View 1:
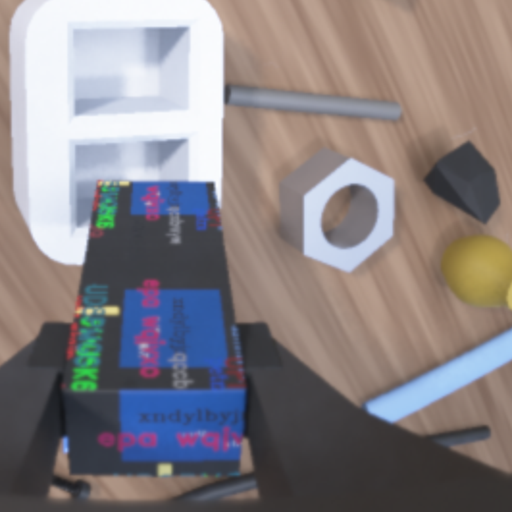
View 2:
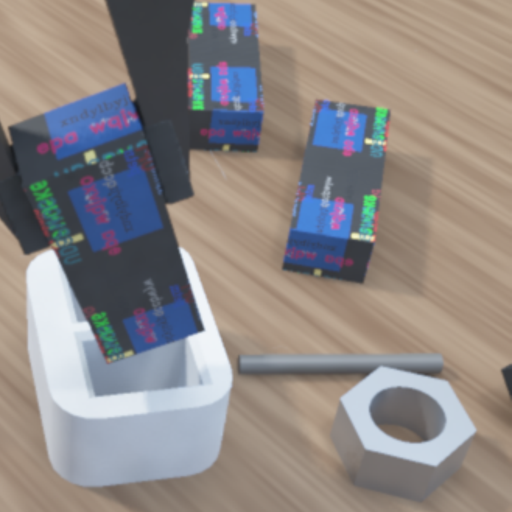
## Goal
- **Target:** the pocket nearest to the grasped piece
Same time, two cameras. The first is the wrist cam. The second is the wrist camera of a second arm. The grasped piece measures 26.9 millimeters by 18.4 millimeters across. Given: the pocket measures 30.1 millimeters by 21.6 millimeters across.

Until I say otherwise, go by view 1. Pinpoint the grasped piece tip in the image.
(156,215)

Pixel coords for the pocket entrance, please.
(135,185)

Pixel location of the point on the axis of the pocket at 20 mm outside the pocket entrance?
(159,207)

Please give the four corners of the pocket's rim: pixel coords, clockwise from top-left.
(76,147), (192,139), (191,220), (78,230)

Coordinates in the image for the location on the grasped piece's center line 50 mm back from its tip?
(155,340)

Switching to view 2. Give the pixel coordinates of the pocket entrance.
(141,357)

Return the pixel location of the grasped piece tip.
(147,320)

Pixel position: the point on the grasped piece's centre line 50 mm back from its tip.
(103,207)

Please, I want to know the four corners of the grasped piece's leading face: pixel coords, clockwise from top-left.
(91,309), (187,276), (206,331), (107,364)

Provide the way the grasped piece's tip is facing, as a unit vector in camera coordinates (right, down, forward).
[0.30, 0.49, 0.82]

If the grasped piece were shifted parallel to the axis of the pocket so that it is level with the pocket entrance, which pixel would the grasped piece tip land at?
(143,365)

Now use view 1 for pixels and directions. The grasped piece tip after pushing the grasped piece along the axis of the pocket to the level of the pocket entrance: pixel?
(135,195)

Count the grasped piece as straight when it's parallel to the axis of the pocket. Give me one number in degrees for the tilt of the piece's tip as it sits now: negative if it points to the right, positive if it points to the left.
-18°

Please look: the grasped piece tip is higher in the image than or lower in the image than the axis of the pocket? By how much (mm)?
Lower, 2.8 mm

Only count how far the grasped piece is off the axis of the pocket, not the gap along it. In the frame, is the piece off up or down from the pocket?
down

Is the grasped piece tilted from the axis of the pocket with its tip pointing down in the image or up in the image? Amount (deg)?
Up, 9°

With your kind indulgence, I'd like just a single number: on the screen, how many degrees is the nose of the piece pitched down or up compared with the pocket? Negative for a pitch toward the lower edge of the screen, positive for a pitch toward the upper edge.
+9°

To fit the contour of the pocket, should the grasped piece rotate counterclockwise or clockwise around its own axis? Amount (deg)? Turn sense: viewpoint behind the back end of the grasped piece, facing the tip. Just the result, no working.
Clockwise, 2°
